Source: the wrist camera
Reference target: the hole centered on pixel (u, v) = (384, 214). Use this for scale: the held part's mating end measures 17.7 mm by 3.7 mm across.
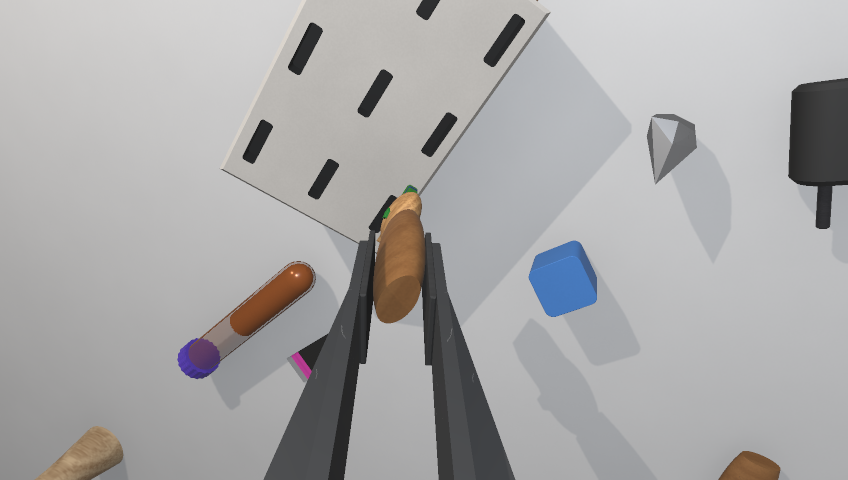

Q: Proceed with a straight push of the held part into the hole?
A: No. Tilt the held part's back end 4° further from the camera, pivoting on its tip. Shift the held part 6.3 mm to the left and 13.3 mm further from the camera. Then guide it straight in.
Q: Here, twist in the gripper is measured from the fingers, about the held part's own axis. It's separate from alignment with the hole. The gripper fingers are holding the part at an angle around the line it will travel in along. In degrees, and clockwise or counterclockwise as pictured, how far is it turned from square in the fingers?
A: 29 degrees, clockwise
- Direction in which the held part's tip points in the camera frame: [-0.03, -0.43, 0.90]
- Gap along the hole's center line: 13.7 mm
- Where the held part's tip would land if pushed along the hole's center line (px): (402, 187)
